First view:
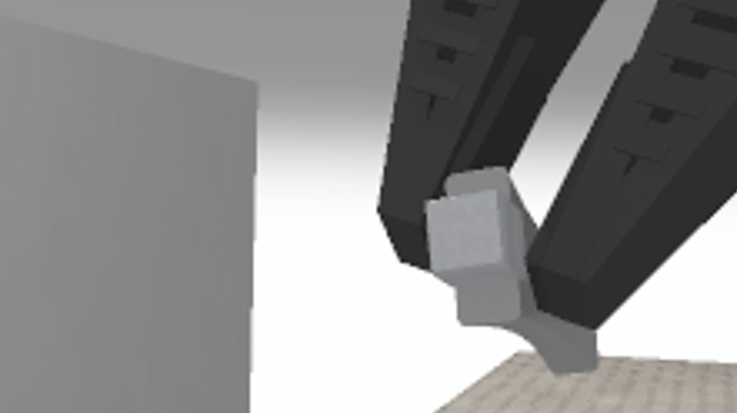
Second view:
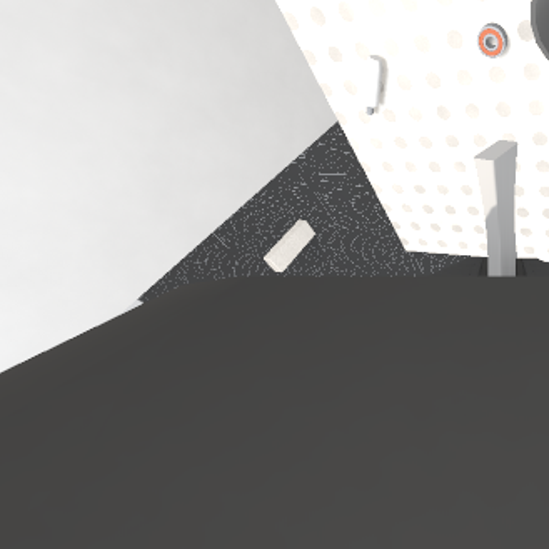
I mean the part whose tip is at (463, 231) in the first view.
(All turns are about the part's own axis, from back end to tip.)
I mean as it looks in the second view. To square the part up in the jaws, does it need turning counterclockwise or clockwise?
counterclockwise

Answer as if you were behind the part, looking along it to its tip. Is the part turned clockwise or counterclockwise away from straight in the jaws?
clockwise

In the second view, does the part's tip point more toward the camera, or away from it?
away
